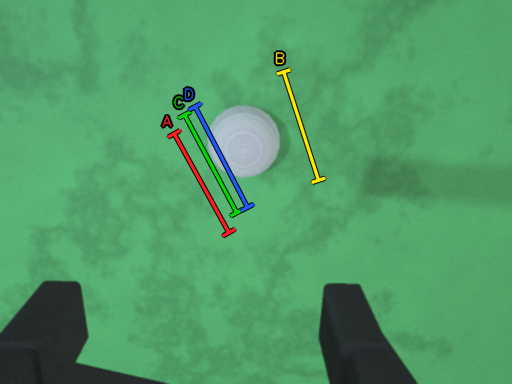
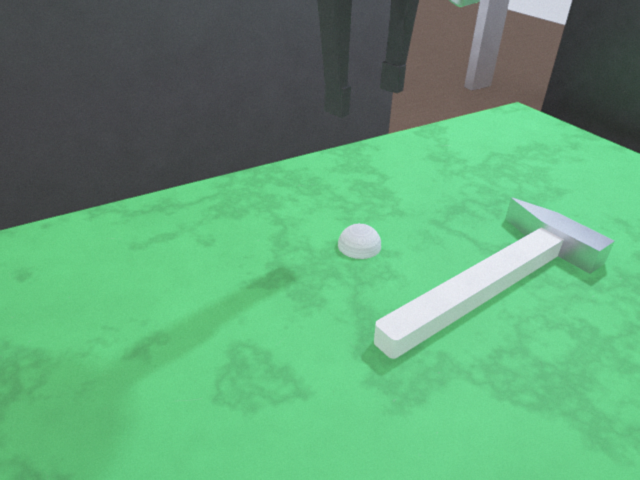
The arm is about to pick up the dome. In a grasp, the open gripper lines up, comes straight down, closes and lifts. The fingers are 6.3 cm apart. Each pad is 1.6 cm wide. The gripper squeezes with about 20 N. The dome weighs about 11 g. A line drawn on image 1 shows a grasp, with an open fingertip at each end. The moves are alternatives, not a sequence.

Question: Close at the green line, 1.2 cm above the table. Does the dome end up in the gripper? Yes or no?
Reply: No

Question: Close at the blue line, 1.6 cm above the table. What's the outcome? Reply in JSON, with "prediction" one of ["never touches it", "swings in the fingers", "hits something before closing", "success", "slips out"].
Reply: {"prediction": "slips out"}
